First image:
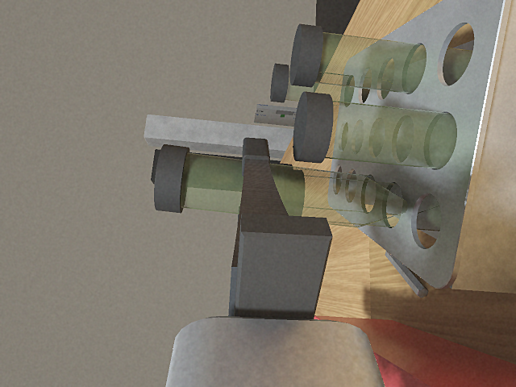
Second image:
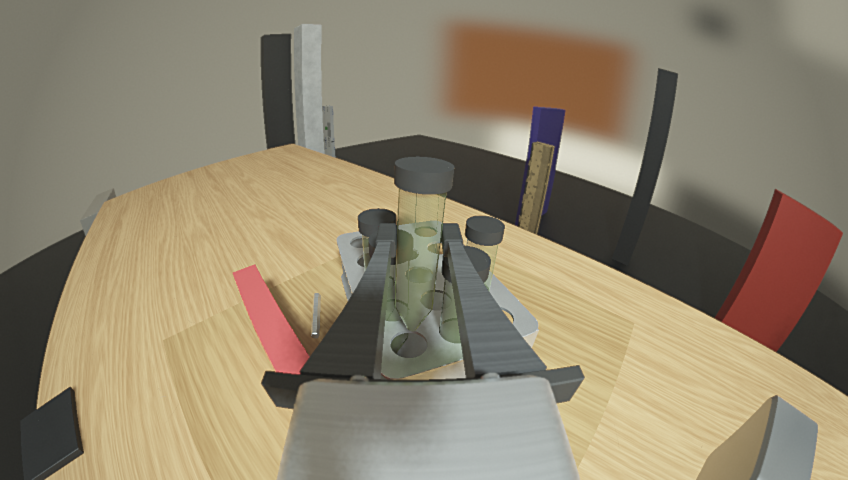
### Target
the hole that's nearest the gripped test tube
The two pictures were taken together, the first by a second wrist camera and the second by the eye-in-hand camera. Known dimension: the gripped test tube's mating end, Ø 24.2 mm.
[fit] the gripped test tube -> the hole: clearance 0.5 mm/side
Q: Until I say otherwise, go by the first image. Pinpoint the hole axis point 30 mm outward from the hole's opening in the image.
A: (360, 215)
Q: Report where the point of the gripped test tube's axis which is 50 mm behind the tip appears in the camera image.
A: (299, 194)
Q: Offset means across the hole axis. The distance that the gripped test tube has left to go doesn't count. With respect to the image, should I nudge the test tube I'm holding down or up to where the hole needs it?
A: down
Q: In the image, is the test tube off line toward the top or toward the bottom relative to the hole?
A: Toward the top
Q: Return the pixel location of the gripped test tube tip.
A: (404, 206)
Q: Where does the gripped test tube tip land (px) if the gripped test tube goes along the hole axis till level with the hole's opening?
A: (419, 208)
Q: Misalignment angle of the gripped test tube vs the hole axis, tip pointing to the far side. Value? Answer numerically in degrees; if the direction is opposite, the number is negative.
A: 1
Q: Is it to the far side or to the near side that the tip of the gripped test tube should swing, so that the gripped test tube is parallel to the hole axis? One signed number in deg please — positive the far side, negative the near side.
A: -1
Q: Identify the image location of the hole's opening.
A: (425, 220)
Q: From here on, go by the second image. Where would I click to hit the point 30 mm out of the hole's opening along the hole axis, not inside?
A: (409, 311)
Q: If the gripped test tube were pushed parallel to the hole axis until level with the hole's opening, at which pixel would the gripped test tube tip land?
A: (411, 335)
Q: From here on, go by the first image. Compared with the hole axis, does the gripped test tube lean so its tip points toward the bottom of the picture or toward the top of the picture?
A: Down
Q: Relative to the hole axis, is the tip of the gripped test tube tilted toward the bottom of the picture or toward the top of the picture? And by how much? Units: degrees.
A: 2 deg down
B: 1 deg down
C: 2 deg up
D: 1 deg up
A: A
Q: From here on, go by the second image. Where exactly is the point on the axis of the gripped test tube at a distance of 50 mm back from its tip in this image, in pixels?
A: (416, 268)
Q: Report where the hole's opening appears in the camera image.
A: (408, 343)
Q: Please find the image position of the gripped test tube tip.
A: (412, 328)
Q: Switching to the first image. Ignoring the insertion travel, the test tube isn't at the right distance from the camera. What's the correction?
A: Bring it closer to the camera.
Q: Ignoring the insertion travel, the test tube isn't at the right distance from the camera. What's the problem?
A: It's too far from the camera.
